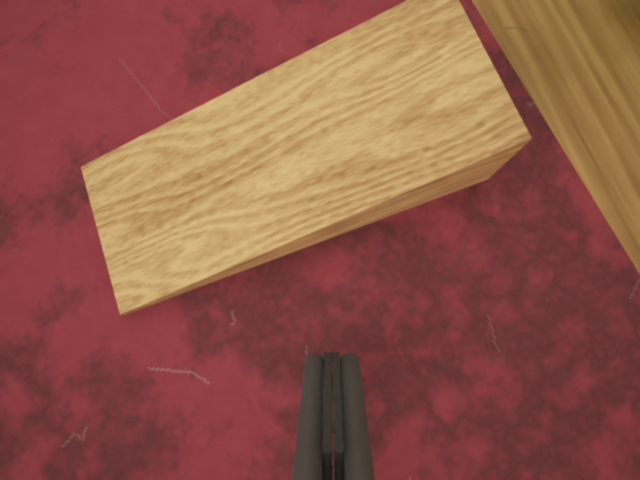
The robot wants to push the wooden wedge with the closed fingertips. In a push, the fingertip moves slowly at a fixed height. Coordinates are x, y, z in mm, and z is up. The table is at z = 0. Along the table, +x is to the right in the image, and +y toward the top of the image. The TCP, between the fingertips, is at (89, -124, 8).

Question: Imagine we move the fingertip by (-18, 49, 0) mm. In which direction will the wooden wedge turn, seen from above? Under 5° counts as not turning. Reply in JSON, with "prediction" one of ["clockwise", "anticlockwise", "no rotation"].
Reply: {"prediction": "clockwise"}
